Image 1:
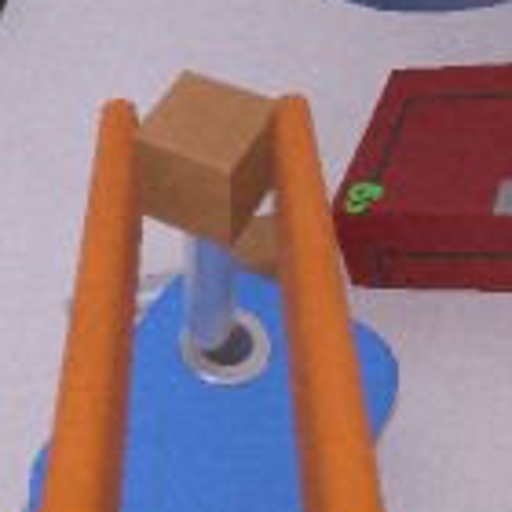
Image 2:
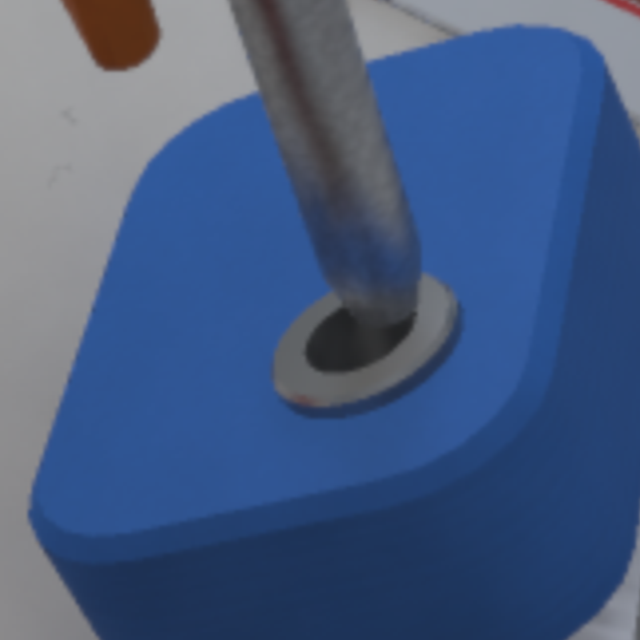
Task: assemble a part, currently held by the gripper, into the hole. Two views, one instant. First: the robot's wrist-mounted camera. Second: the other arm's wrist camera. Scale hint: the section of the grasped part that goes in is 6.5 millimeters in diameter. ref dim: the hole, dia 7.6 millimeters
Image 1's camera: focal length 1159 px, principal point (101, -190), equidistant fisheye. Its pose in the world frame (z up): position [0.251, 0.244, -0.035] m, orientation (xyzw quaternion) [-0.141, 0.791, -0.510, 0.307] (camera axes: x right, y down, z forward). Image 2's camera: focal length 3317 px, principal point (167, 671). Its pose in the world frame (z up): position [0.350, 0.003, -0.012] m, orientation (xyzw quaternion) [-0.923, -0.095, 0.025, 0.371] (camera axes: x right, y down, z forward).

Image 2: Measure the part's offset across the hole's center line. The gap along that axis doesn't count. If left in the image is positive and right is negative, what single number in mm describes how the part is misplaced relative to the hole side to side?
-2.2 mm
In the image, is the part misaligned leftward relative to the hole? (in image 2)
No
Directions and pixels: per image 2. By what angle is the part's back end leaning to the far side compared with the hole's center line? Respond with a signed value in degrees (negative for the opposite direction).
-3
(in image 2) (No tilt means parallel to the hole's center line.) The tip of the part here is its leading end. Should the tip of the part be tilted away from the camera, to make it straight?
No
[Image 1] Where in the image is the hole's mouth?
(226, 342)
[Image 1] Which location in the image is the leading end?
(210, 338)
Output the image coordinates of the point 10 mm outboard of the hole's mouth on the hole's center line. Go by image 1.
(236, 303)
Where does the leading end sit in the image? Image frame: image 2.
(386, 305)
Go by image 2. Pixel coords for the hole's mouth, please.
(360, 333)
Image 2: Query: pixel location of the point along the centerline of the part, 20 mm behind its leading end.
(300, 42)
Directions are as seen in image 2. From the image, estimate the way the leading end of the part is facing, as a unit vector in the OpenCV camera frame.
[0.29, 0.70, 0.65]
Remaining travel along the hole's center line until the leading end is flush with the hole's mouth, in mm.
0.9 mm
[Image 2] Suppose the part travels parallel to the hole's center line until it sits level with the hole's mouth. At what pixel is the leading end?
(391, 315)
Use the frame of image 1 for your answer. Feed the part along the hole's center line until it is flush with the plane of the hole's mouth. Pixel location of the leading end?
(210, 341)
